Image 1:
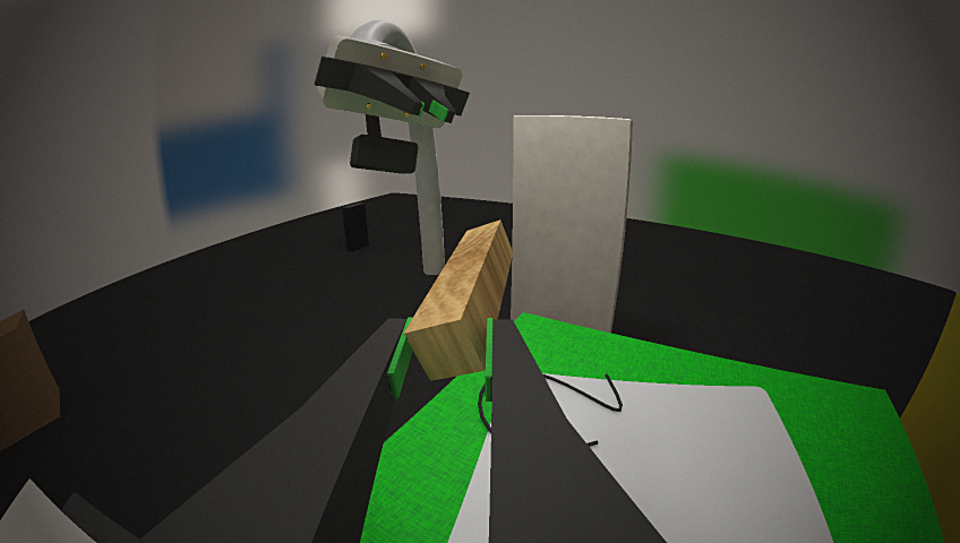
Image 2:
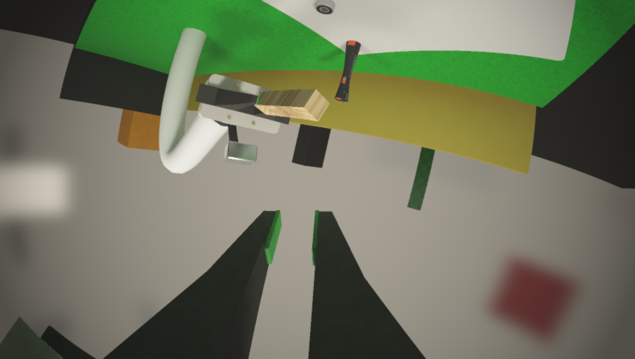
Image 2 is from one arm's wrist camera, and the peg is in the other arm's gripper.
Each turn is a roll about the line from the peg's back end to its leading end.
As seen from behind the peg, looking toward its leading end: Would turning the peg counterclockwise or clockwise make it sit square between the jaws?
clockwise
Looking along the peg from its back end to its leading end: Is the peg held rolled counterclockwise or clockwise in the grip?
counterclockwise
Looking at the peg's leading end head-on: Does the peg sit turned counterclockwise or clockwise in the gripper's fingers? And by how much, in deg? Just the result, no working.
20° clockwise
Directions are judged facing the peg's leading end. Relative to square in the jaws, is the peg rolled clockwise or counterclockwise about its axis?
clockwise
